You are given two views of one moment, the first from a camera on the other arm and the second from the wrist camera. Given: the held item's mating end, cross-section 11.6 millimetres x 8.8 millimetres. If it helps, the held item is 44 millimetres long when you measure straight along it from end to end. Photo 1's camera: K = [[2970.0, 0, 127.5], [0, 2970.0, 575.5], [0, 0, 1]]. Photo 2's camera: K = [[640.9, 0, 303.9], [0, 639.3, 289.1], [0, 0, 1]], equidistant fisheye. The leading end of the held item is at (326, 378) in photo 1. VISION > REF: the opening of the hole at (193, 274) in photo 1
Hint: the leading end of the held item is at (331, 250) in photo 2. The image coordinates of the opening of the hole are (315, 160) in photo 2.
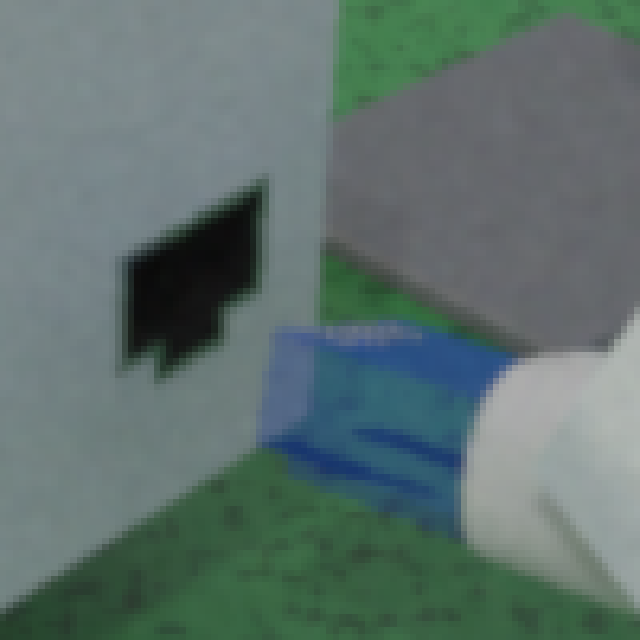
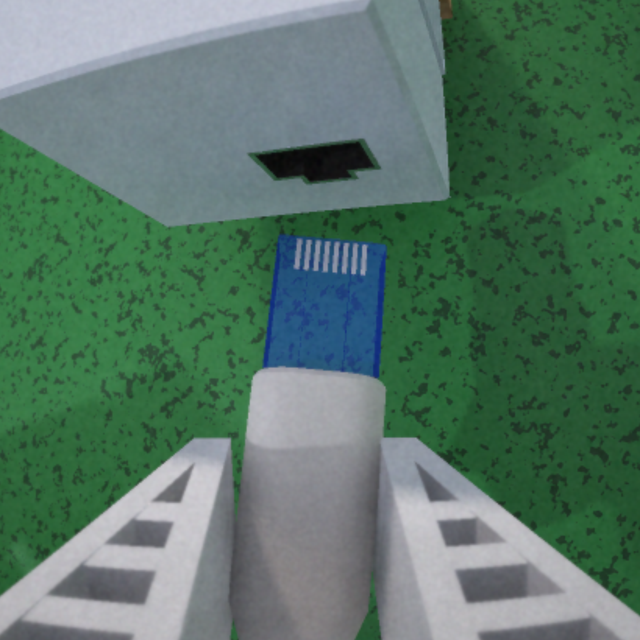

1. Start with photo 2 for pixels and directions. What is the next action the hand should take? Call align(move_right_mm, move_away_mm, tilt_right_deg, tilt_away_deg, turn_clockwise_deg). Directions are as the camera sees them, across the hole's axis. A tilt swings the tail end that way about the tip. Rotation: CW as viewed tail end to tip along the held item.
align(-1.9, -2.9, 4, 8, -20)
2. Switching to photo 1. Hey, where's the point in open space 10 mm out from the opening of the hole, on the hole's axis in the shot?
(325, 338)
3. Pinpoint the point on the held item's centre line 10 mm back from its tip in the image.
(462, 426)
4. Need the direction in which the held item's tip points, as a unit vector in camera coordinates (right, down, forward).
[-0.72, -0.31, 0.62]
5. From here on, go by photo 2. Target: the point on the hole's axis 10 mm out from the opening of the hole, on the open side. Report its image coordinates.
(313, 245)
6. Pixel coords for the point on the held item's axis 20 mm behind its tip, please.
(315, 429)
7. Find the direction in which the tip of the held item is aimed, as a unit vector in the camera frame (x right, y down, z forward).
[0.10, -0.93, 0.35]
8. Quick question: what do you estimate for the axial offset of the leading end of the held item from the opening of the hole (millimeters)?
9.6
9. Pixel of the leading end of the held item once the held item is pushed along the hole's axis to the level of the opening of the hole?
(332, 171)
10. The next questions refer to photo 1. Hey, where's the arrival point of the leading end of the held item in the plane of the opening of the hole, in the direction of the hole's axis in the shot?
(201, 317)
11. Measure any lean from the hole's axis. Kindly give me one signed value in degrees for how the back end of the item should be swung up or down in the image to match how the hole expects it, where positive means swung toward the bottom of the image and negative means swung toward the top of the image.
+6°
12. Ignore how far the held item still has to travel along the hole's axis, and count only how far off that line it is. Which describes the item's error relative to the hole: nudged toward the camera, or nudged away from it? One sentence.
It's nudged away from the camera.
